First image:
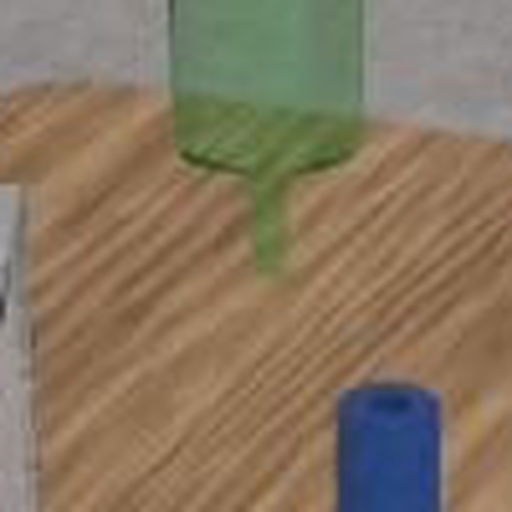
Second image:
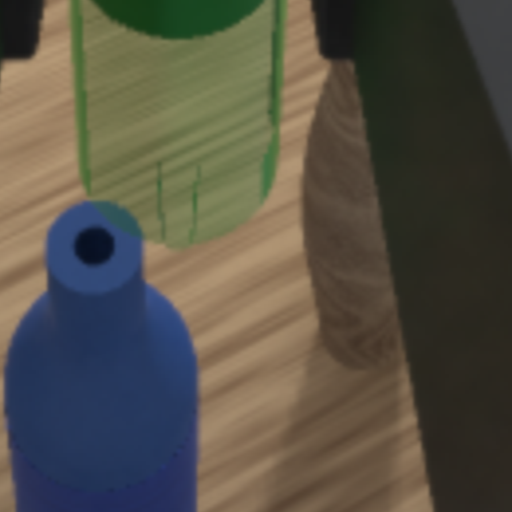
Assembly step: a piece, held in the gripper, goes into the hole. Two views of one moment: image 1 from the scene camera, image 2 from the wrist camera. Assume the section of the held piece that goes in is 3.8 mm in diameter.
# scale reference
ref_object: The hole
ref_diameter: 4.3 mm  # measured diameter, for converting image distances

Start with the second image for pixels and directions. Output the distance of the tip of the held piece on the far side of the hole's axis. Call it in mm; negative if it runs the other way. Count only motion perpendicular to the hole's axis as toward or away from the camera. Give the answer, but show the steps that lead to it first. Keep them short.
The second image: leading end at (177, 235), hole at (94, 245)
The first image: leading end at (269, 271), hole at (387, 404)
Let g be the gap along the axis, d the offset away from the second image's camera, and s the offset to the right in the second image
s ≈ 8.3 mm
In the second image it looks 0.3 mm out along the axis: 0.51 g + 0.86 d - 0.04 s = 0.3
In the first image it looks 12.7 mm out along the axis: 0.9 g - 0.31 d - 0.29 s = 12.7
Solving: g = 14.1 mm, d = -7.7 mm
=> -7.7
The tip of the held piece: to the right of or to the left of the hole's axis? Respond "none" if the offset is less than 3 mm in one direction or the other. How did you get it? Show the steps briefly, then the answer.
Leading end at (177, 235), hole at (94, 245)
Gap along the axis ≈ 14.1 mm
Pushed straight in, it lands at (177, 315)
Its miss has a component of 81.6 px right
Scale that way ≈ 9.84 px/mm
Offset = 81.6 / 9.84 = 8.3 mm
=> right
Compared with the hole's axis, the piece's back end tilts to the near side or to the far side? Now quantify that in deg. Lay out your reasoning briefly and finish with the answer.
Leading end at (177, 235)
30 mm back along its center line: (177, 34)
If it were straight, that would be at (177, 34)
The difference has a component of 0.0 px to the near side
At about 9.92 px/mm, that's 0.0 / 9.92 = 0.0 mm
Its back end leans asin(0.0 / 30) = 0° that way
=> 0°
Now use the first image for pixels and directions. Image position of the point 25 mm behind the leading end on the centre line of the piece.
(265, 25)
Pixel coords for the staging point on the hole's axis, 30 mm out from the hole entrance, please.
(387, 115)
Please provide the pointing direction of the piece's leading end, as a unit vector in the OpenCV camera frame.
[0.01, 0.91, 0.40]
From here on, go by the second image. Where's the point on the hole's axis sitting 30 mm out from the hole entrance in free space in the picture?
(85, 64)
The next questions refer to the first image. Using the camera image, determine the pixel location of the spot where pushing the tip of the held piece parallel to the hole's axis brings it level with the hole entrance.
(270, 404)
